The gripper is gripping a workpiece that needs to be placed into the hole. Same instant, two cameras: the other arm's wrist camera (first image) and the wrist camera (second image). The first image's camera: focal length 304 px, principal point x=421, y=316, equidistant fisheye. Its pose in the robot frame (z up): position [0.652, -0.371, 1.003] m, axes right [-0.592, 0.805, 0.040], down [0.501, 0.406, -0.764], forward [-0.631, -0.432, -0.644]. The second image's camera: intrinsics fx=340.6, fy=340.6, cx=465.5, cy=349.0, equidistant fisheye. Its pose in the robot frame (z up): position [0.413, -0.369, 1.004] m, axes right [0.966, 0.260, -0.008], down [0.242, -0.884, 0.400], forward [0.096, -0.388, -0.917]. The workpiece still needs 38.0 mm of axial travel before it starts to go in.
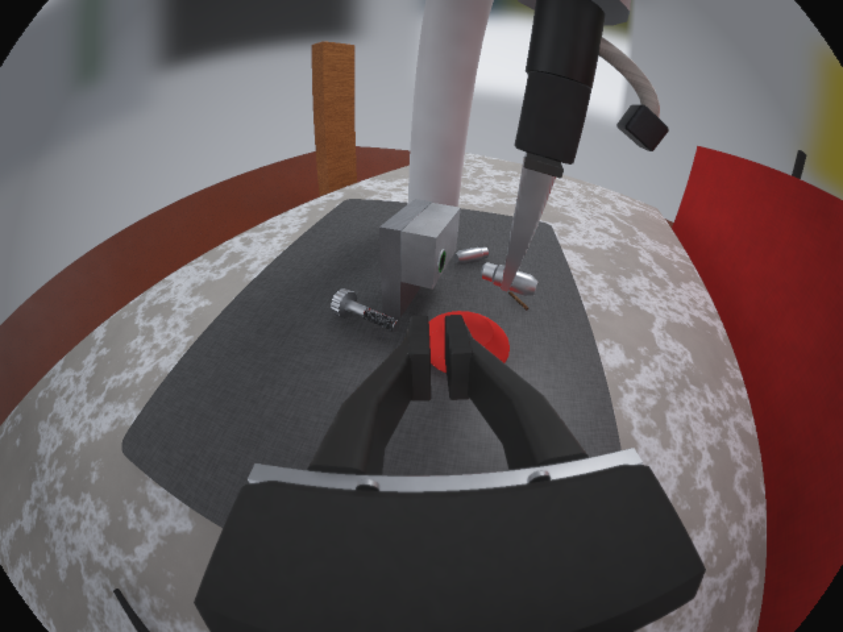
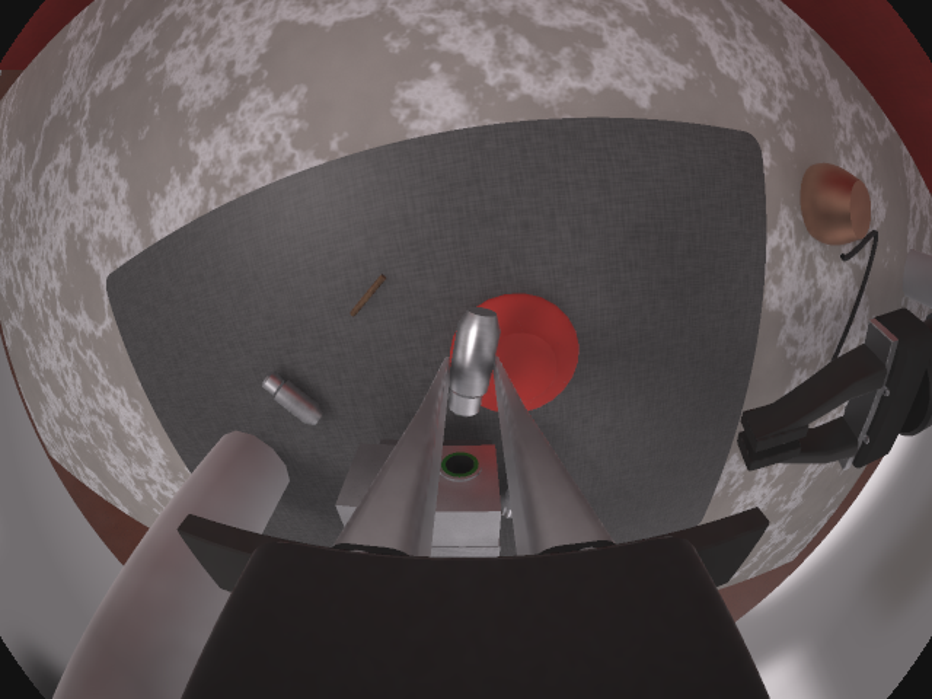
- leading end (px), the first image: x=482, y=269
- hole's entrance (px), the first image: x=442, y=261
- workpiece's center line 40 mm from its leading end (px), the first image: x=525, y=284
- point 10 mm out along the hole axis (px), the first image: x=452, y=264
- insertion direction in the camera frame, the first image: [-0.94, -0.25, 0.24]
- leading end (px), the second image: x=463, y=410
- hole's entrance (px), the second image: x=459, y=464
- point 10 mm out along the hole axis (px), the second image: x=459, y=450
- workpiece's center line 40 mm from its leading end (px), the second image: x=478, y=333
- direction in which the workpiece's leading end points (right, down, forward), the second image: [-0.16, 0.90, 0.40]
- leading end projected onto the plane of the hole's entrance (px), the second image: x=464, y=467
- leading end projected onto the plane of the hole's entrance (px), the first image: x=441, y=260
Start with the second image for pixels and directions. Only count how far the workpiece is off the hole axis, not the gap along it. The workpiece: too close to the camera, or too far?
Too close
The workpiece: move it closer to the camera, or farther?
Farther
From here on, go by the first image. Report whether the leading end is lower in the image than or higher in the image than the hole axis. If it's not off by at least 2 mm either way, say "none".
none
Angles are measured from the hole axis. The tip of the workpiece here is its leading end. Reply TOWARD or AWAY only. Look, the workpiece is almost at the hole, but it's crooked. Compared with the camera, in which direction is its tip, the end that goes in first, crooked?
AWAY
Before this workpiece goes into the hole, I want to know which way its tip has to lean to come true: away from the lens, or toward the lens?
Toward the lens
